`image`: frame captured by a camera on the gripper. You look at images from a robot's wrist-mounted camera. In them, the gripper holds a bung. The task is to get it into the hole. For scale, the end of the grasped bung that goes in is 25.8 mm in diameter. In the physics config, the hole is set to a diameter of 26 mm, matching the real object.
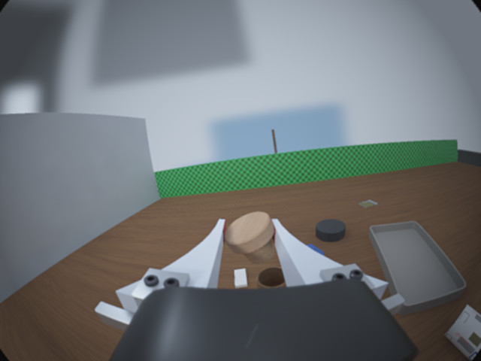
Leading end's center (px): x=261, y=254
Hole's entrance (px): x=272, y=276
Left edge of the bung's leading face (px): x=249, y=258
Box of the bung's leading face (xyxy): [249, 245, 274, 264]
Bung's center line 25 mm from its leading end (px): x=248, y=230
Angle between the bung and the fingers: 85 deg
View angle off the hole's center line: 48 deg
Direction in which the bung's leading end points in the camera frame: [0.44, 0.86, 0.25]
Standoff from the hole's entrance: 28 mm
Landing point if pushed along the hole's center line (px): x=265, y=279
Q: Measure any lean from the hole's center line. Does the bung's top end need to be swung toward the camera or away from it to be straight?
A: The top end needs to be swung away from the camera.
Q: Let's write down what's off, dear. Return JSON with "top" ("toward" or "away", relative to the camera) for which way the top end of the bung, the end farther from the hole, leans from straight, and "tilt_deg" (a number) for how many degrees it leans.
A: {"top": "toward", "tilt_deg": 6}
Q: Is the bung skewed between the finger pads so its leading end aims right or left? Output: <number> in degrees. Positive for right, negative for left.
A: +26
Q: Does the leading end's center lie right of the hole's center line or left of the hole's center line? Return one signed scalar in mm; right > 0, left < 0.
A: -7
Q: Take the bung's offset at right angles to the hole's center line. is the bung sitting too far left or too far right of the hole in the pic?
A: too far left
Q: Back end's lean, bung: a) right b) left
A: b
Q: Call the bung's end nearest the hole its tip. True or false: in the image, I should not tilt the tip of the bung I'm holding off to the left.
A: False
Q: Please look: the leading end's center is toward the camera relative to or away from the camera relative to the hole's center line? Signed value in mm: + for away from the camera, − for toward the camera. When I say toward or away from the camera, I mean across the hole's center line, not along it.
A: -3
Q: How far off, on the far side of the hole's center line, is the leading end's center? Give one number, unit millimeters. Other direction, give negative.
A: -3
